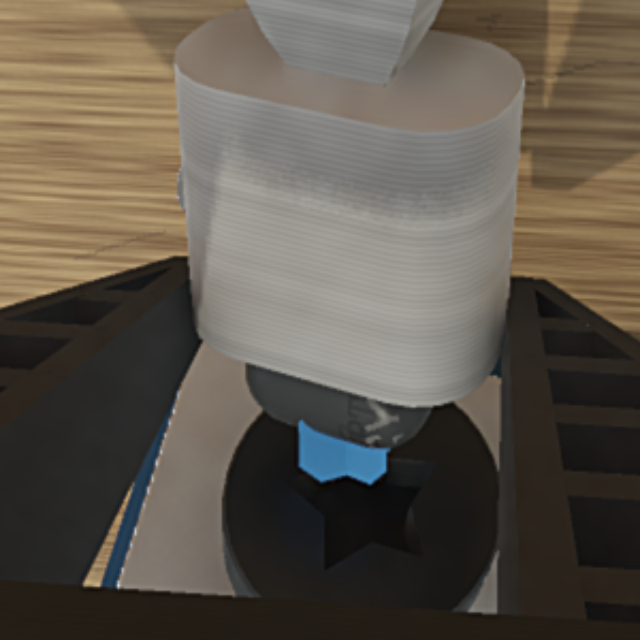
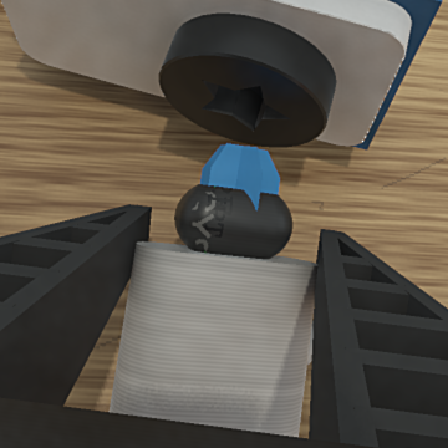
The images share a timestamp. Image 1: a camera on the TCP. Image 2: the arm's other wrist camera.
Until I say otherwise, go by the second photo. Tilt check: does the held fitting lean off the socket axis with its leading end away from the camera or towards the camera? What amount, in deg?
towards, 20°
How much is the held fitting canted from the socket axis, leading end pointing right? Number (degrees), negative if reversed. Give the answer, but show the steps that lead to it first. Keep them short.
Leading end at [243, 147]
30 mm back along its center line: [217, 330]
If it were straight, that would be at [187, 324]
The difference has a component of 32.5 px right
At about 6.48 px/mm, that's 32.5 / 6.48 = 5.0 mm
Its rear end leans asin(5.0 / 30) = 10° that way, so its leading end points left
So: -10
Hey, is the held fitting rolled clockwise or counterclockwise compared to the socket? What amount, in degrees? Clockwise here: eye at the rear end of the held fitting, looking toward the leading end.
clockwise, 14°
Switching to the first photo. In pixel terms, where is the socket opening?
[365, 496]
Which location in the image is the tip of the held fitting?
[349, 457]
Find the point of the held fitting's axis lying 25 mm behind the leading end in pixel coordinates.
[349, 259]
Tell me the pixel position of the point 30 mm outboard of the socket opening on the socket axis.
[394, 362]
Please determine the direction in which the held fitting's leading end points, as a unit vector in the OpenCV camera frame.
[-0.04, 0.89, 0.46]
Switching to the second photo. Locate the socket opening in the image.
[241, 105]
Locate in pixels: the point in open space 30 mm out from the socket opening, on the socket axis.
[187, 272]
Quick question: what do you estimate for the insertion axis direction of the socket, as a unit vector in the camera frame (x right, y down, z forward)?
[0.23, -0.84, 0.49]
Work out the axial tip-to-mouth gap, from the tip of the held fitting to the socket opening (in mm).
7.1 mm
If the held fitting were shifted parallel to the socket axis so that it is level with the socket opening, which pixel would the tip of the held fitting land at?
[254, 111]
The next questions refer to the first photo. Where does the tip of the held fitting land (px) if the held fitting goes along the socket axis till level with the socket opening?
[344, 485]
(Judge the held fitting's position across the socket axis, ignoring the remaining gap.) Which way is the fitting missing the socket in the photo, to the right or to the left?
It's missing it to the left.
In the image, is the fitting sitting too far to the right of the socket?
No
